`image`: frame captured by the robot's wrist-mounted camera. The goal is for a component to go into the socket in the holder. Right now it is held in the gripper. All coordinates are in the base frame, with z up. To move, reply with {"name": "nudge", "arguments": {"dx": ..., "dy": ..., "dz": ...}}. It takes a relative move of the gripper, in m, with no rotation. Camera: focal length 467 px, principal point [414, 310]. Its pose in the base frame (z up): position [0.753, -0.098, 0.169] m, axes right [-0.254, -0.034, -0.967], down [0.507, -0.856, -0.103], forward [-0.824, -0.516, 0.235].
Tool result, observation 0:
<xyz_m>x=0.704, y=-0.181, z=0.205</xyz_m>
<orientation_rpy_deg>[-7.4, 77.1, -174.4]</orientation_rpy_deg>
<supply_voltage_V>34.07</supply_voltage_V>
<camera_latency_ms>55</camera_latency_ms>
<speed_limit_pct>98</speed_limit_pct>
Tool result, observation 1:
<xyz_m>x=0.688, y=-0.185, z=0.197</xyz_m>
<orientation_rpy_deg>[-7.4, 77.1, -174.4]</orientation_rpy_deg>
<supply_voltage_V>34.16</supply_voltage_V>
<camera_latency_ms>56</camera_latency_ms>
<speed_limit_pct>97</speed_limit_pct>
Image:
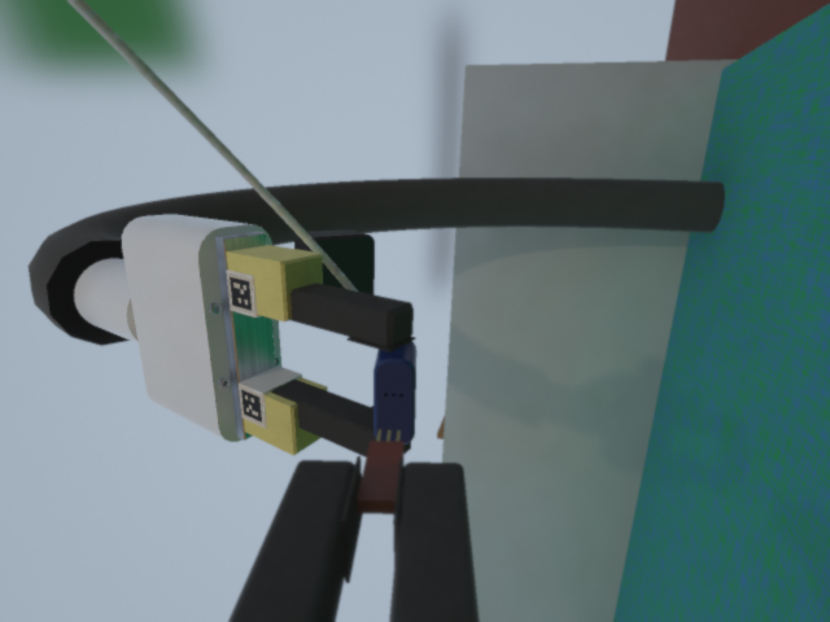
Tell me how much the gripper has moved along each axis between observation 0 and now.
x=-0.016, y=-0.004, z=-0.008
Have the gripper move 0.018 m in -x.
{"name": "nudge", "arguments": {"dx": -0.018, "dy": 0.000, "dz": 0.000}}
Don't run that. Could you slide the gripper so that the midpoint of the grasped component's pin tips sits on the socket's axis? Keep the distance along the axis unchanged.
{"name": "nudge", "arguments": {"dx": 0.001, "dy": -0.004, "dz": 0.000}}
